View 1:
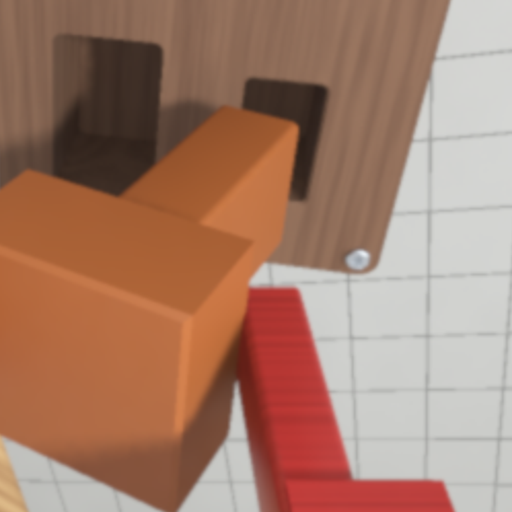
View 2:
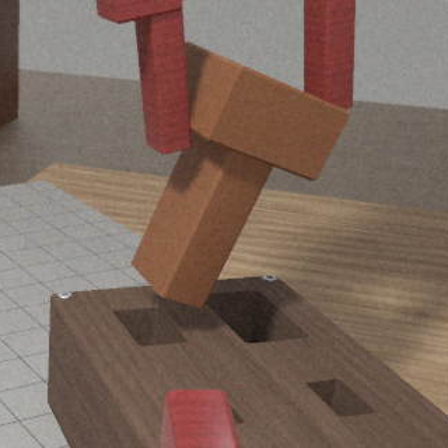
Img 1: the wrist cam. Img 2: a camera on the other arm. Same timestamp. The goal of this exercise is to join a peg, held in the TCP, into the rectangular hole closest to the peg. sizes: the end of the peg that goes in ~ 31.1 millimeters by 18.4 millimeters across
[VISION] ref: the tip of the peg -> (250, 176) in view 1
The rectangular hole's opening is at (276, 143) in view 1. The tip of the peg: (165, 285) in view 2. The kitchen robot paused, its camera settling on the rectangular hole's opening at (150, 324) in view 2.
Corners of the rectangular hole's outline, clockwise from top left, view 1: (245, 78), (328, 87), (304, 204), (229, 195)
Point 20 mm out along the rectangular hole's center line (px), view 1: (274, 187)
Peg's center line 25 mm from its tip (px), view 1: (202, 228)
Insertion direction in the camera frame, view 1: [0.18, -0.59, 0.78]
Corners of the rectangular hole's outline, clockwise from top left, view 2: (113, 309), (158, 305), (189, 341), (140, 345)
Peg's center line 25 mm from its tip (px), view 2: (195, 222)
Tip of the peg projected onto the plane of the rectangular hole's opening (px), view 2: (162, 322)
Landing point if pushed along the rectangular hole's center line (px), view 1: (253, 144)
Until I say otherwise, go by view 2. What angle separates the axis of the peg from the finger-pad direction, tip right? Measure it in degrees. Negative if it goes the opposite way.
-31
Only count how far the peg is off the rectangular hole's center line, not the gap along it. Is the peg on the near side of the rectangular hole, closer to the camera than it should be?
No
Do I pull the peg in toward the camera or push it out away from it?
Pull it in toward the camera, 2.8 mm.
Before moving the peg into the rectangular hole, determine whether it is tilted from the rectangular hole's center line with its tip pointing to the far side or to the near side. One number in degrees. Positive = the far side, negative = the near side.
-8
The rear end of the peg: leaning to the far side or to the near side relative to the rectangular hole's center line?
Far side
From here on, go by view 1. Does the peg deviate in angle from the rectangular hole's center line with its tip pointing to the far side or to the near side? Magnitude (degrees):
Far side, 2°
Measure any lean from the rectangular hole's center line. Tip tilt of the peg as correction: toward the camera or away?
As correction, the tip should be tilted 2° toward the camera.
